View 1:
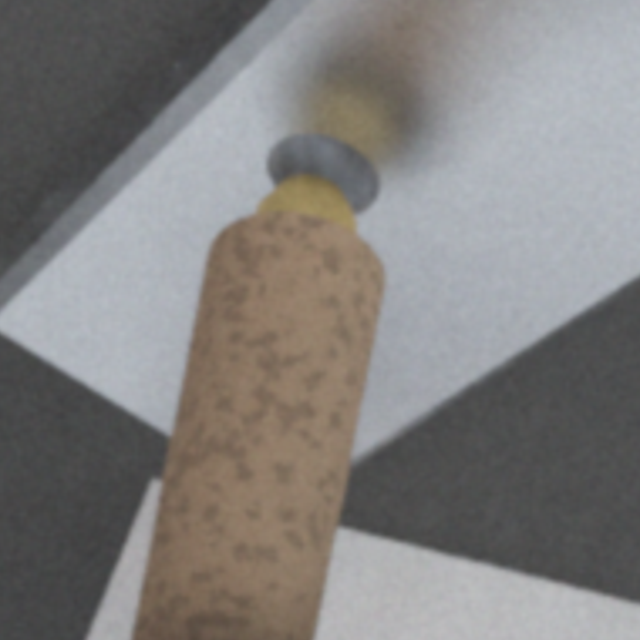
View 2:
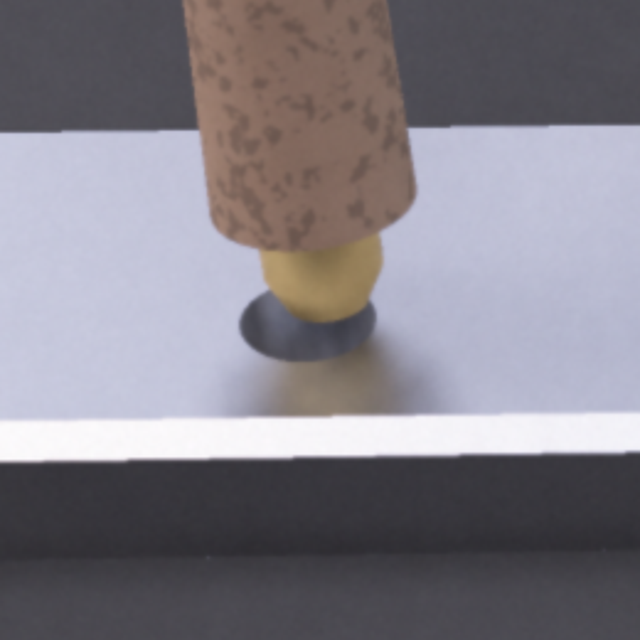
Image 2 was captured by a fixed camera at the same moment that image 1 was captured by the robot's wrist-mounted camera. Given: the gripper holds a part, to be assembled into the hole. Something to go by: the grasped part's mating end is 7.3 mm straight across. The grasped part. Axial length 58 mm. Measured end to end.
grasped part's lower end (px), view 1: (310, 198)
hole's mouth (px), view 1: (322, 176)
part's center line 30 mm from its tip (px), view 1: (239, 555)
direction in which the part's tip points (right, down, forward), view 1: [0.14, -0.76, 0.63]
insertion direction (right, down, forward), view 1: [0.27, -0.74, 0.62]
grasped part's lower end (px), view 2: (328, 301)
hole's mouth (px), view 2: (307, 320)
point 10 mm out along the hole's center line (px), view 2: (296, 185)
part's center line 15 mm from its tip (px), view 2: (296, 81)
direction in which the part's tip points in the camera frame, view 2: [0.07, 0.89, 0.45]
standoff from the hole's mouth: 1.3 mm
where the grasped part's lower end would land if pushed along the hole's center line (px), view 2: (329, 318)
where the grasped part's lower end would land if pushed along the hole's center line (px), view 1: (315, 186)
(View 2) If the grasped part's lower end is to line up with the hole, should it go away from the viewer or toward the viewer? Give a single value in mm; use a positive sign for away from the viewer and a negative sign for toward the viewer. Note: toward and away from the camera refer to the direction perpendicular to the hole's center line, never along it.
-0.1
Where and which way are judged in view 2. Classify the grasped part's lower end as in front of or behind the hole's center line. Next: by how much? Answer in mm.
behind, 0.1 mm
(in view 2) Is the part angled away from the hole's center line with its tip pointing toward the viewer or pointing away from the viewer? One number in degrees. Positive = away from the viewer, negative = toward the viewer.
-7
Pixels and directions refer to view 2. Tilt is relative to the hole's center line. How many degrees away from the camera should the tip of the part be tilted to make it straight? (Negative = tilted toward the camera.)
7°
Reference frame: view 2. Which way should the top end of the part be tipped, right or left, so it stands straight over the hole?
It should be tipped right.
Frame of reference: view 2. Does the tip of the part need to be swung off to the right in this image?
No.
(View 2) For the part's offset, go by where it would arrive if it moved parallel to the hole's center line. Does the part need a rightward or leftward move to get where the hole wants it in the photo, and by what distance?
Leftward, 1.3 mm
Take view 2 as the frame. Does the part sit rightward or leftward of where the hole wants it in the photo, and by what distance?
Rightward, 1.3 mm
